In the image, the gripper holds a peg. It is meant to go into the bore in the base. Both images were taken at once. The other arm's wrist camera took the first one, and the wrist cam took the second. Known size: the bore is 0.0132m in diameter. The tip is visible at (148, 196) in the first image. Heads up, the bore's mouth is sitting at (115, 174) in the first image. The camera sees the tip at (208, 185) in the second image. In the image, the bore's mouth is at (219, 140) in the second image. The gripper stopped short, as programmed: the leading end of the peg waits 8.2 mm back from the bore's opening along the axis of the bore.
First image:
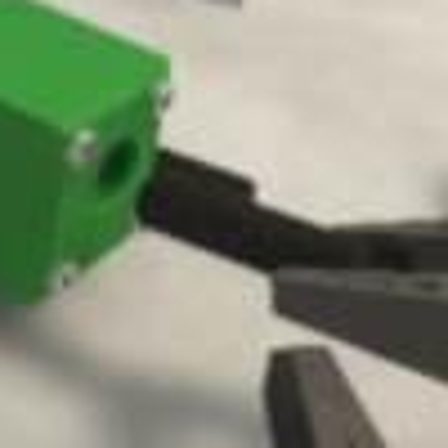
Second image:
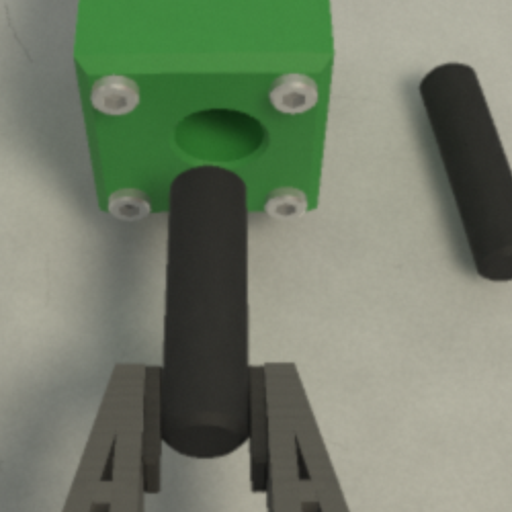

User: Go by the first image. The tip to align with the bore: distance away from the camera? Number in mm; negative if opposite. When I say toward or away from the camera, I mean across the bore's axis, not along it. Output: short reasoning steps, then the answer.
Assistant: The first image: tip at (148, 196), bore at (115, 174)
The second image: tip at (208, 185), bore at (219, 140)
Let g be the gap along the axis, d the offset away from the first image's camera, and s the offset downward in the first image
s ≈ 0.9 mm
In the first image it looks 6.9 mm out along the axis: 0.91 g + 0.41 d = 6.9
In the second image it looks -1.6 mm across the axis (right is positive): 0.83 d - 0.56 s = -1.6
Solving: g = 8.2 mm, d = -1.3 mm
Answer: +1.3
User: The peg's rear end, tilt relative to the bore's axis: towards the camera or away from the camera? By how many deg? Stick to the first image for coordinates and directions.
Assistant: Towards, 4°
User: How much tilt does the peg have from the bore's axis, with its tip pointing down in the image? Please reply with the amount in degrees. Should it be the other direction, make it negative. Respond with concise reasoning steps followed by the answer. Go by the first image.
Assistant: Tip at (148, 196)
30 mm back along its center line: (298, 252)
If it were straight, that would be at (296, 267)
The difference has a component of 14.2 px up in the image
At about 6.02 px/mm, that's 14.2 / 6.02 = 2.4 mm
Its rear end leans asin(2.4 / 30) = 5° that way, so its tip points down in the image
Answer: +5
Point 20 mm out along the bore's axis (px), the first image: (209, 219)
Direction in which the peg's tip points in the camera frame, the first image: [-0.78, -0.37, 0.50]
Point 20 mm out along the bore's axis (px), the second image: (219, 255)
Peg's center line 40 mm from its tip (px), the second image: (204, 430)
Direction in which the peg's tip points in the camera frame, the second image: [0.01, -0.85, 0.53]
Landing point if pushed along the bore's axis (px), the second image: (208, 140)
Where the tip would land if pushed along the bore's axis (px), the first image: (110, 178)
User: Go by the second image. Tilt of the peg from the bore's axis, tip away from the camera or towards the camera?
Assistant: Away
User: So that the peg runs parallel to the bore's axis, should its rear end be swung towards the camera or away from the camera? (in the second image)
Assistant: Away
